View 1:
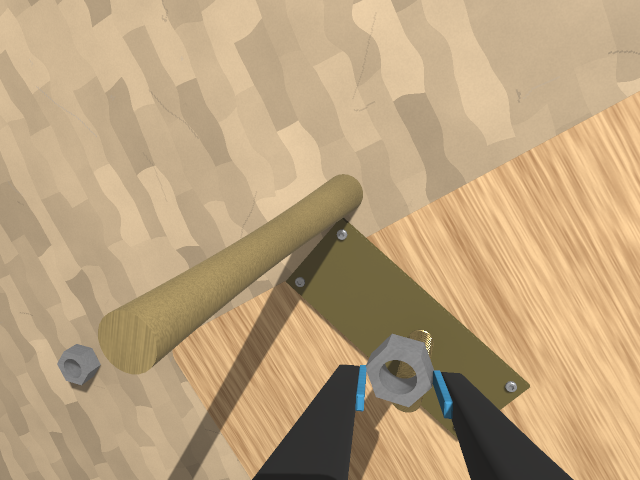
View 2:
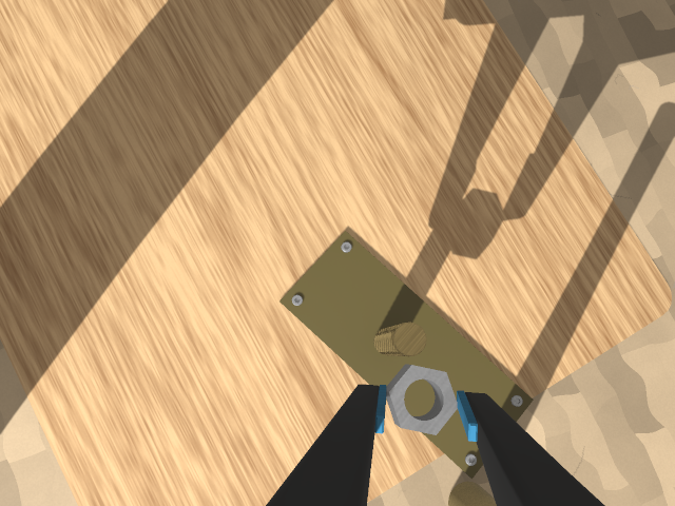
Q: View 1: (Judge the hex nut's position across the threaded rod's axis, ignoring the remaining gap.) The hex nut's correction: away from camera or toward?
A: Away from the camera.

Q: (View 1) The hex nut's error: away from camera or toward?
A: Toward the camera.

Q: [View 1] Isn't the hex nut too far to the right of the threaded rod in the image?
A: No

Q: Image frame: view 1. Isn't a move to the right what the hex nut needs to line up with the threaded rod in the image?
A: Yes
